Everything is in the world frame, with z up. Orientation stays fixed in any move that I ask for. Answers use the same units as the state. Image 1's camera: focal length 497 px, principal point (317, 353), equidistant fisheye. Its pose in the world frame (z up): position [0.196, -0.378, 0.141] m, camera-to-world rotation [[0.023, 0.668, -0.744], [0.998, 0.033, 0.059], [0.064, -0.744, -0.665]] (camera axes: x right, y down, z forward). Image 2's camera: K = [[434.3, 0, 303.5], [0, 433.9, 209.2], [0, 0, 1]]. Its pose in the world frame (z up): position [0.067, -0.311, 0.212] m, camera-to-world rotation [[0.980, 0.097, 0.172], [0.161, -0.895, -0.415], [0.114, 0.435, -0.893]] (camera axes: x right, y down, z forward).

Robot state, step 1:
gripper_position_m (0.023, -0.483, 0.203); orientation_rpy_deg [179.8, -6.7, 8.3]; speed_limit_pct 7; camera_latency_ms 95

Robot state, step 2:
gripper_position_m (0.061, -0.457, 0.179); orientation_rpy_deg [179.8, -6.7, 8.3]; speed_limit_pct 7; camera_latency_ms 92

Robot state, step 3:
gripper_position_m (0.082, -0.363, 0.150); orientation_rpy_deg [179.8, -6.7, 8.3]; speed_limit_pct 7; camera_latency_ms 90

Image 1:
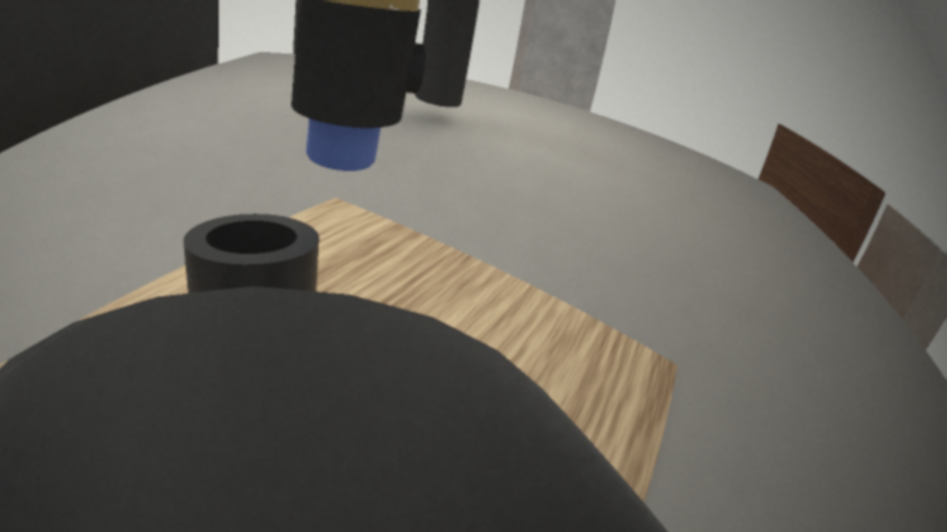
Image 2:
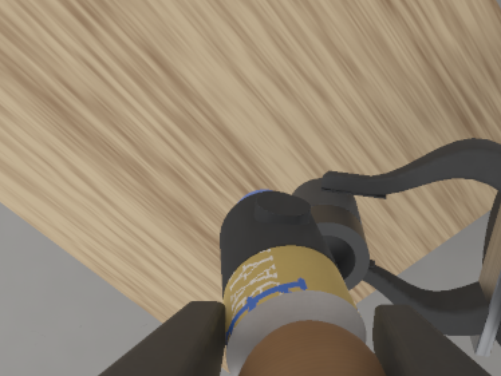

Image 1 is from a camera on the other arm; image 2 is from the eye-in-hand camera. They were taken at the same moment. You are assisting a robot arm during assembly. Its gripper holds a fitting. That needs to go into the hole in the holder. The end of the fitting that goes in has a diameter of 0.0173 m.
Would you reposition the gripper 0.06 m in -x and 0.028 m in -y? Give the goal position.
(0.022, -0.391, 0.150)
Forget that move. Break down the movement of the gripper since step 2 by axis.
(0.021, 0.094, -0.029)
